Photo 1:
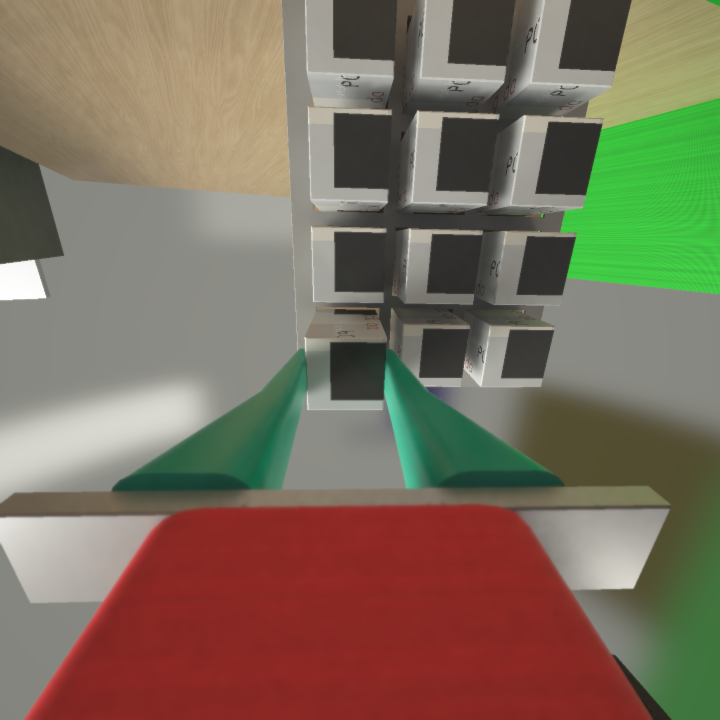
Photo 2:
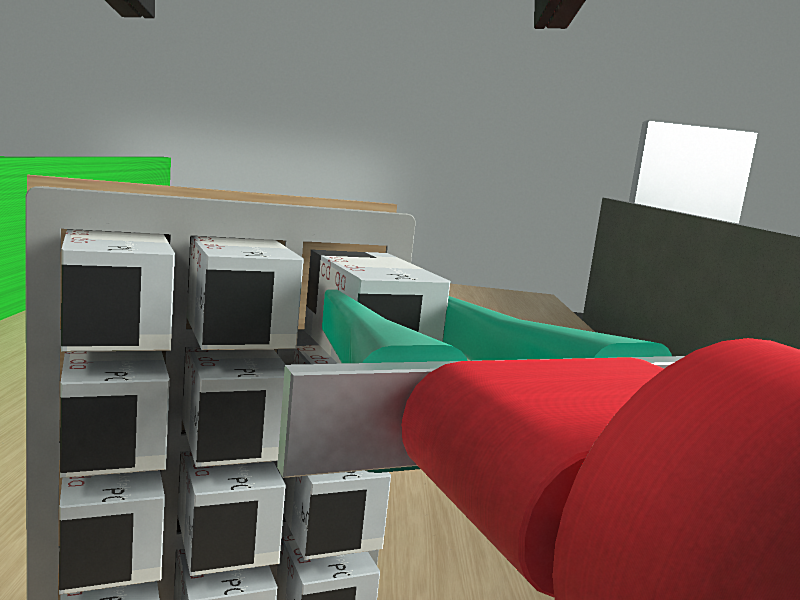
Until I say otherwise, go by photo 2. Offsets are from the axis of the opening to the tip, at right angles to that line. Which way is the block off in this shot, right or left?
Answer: It's off to the right.

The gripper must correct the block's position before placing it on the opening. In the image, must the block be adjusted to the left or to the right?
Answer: To the left

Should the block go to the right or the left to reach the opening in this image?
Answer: The left

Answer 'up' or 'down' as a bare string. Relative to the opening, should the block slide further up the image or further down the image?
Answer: up

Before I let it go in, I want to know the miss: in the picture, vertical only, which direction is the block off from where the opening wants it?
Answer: Down
